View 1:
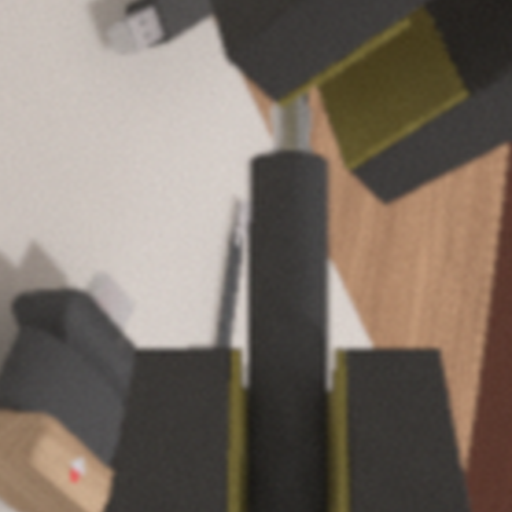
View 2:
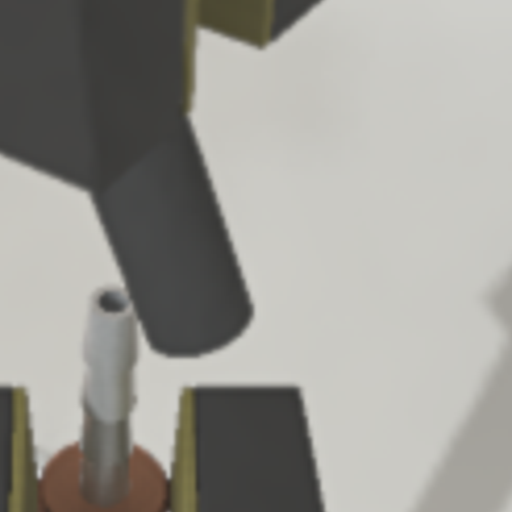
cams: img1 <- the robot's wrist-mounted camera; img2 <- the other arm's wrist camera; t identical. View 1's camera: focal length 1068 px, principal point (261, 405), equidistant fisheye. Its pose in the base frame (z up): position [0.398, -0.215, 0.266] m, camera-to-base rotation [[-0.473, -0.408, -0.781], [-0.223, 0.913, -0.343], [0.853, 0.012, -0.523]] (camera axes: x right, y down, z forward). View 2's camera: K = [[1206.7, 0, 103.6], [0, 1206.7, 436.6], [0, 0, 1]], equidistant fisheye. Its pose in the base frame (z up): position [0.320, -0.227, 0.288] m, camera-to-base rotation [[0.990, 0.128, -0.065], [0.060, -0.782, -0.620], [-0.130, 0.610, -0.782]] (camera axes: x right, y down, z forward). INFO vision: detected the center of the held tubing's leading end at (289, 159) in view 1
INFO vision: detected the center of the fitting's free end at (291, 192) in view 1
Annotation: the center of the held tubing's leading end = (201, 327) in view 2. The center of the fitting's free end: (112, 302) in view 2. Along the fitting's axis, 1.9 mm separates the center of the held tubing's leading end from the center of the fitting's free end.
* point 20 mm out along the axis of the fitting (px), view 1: (292, 344)
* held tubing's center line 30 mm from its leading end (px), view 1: (288, 443)
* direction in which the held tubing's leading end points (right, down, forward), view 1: [0.01, -1.00, 0.02]
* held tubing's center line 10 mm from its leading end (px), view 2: (161, 216)
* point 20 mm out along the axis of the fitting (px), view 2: (122, 99)
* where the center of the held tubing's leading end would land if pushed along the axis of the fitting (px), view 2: (199, 343)
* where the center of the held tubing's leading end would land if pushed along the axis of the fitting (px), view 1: (289, 146)
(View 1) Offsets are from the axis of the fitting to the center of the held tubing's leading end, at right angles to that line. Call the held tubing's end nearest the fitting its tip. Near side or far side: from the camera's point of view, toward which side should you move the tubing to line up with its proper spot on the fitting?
Far side
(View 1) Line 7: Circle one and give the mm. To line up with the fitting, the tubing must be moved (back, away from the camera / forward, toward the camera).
Back, away from the camera, 8 mm
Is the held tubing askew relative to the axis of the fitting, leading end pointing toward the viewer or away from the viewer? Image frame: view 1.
toward
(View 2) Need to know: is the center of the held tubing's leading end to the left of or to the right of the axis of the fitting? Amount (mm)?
right, 7 mm
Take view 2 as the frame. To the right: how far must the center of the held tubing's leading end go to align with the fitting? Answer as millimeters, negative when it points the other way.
-7
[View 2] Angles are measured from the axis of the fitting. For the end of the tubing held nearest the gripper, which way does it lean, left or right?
left
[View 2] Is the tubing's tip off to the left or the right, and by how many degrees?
The right, 22°
